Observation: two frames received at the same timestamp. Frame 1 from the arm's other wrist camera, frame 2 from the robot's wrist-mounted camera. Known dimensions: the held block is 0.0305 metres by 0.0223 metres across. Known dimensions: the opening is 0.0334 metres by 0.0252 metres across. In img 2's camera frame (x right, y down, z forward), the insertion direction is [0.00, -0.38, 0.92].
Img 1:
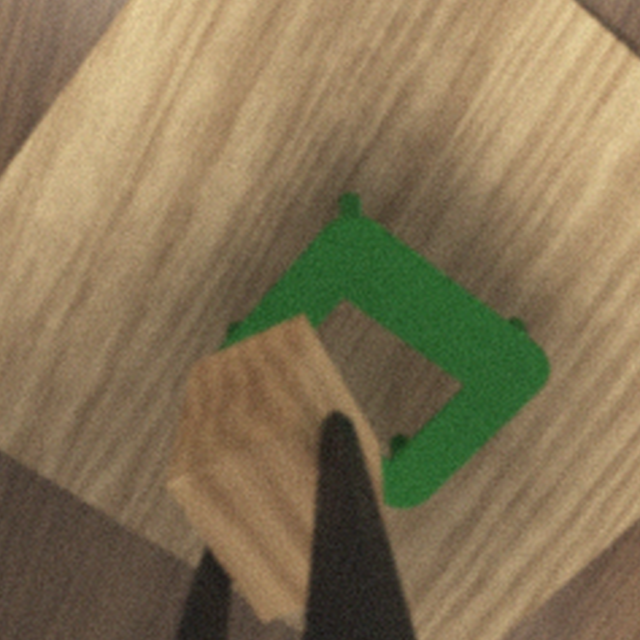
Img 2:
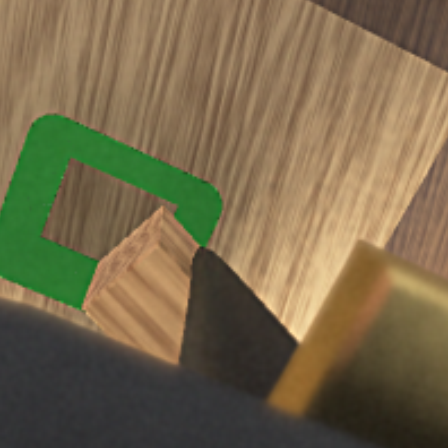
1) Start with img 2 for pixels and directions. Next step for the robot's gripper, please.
Turn the held block 24° counterclockwise, as seen from its rear end. Move the held block 18.3 mm left and 8.4 mm toward the top of the picture. Then guide it straight in.
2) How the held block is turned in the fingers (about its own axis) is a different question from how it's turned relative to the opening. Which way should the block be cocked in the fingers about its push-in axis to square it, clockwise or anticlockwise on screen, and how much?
anticlockwise, 24°
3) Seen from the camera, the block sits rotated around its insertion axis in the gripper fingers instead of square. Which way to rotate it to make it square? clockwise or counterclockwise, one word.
counterclockwise
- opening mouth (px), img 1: [367, 384]
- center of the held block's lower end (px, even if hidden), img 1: [287, 402]
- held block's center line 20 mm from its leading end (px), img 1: [283, 466]
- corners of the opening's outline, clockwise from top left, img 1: [343, 298], [466, 386], [389, 463], [268, 381]
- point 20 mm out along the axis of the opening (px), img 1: [370, 438]
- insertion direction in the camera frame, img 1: [-0.01, -0.42, 0.91]
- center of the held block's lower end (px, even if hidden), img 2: [170, 276]
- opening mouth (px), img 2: [108, 221]
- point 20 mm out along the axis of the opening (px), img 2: [101, 238]
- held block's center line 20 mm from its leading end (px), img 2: [169, 301]
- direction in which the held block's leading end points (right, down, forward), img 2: [0.00, -0.38, 0.92]
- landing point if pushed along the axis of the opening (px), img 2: [171, 249]
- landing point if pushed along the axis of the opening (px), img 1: [292, 330]
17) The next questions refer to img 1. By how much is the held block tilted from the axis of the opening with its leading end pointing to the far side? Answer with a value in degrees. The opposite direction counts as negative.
0
